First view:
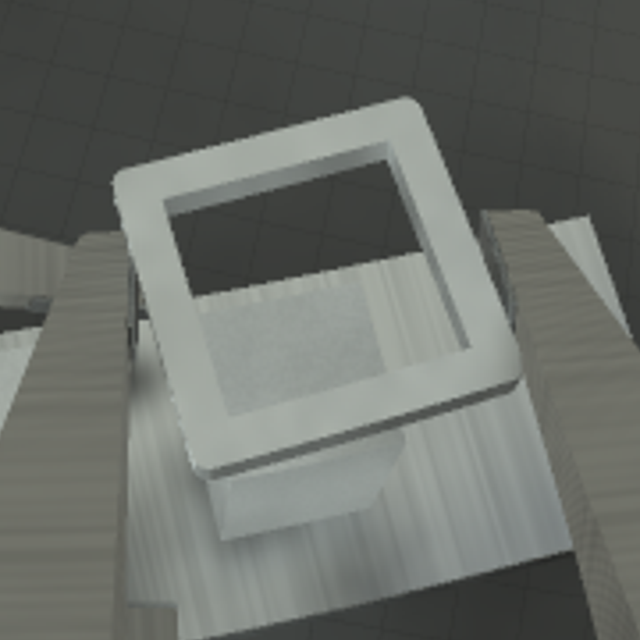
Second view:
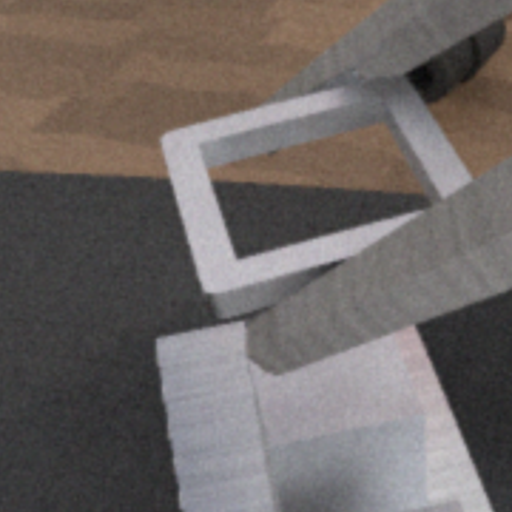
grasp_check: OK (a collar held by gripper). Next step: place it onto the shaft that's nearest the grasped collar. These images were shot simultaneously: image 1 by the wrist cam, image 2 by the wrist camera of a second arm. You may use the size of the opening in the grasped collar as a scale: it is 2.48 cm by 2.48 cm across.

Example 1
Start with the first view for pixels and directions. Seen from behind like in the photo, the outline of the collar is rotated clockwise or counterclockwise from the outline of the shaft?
counterclockwise
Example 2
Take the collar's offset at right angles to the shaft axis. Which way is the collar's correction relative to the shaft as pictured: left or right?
Right
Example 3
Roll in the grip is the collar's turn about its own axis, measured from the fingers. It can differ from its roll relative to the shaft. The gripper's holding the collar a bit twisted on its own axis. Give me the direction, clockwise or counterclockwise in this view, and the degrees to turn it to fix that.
Clockwise, 13°
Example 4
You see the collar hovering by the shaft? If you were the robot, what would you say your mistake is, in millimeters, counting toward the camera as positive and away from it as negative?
+1.2 mm
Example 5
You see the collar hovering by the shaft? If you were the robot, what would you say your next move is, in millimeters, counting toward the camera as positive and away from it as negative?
-1.2 mm
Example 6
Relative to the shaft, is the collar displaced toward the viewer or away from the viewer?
Toward the viewer
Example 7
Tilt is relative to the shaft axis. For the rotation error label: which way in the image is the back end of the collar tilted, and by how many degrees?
Left, 4°
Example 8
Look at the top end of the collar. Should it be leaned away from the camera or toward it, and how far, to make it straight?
Toward the camera, 2 degrees
